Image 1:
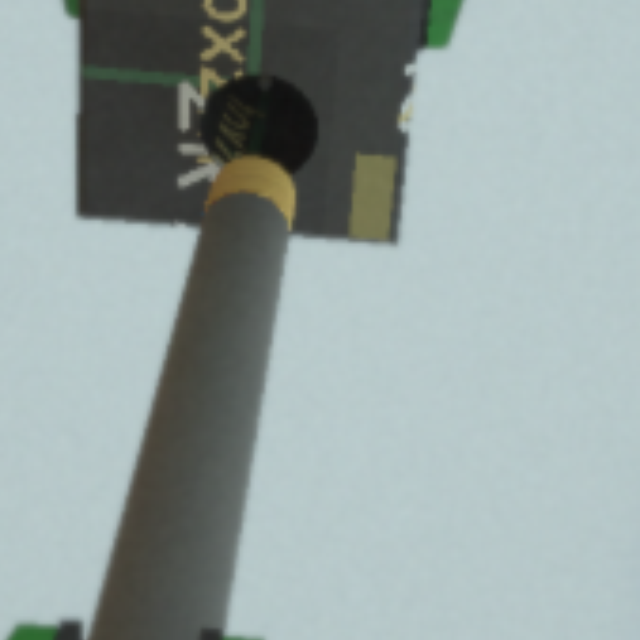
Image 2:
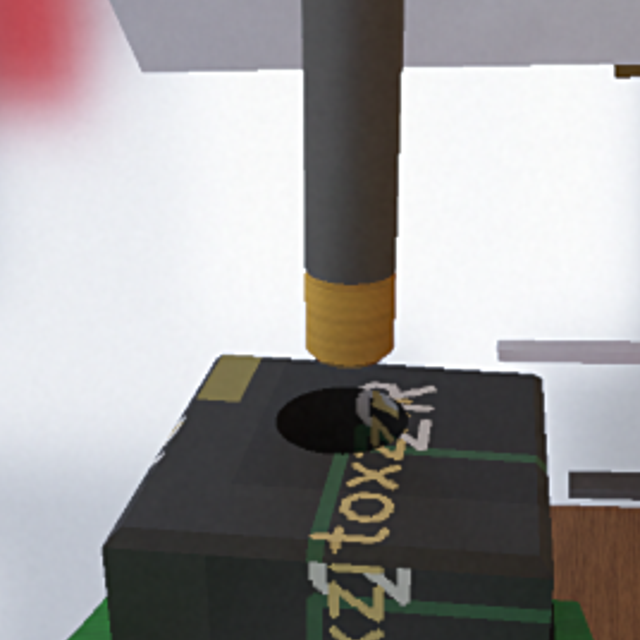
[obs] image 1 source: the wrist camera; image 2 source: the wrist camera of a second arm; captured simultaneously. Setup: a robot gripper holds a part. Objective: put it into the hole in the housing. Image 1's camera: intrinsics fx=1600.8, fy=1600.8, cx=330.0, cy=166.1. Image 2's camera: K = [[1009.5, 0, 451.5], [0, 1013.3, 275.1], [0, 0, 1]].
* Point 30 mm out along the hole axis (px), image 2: (342,198)

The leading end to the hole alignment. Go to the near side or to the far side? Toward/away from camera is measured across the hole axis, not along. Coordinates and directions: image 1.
Near side

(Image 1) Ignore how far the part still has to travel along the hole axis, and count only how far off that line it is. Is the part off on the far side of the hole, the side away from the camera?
Yes
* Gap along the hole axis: 6 mm
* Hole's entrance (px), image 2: (342,418)
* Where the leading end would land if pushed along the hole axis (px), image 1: (257,174)
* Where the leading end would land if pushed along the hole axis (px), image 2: (349,392)
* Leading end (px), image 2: (349,350)
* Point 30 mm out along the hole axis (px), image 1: (239,223)
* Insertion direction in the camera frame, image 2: [-0.04, 0.93, 0.38]
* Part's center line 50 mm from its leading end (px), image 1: (212,383)
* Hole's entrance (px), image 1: (259,128)
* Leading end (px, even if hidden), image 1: (253,192)
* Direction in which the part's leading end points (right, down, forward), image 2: [-0.05, 0.92, 0.38]
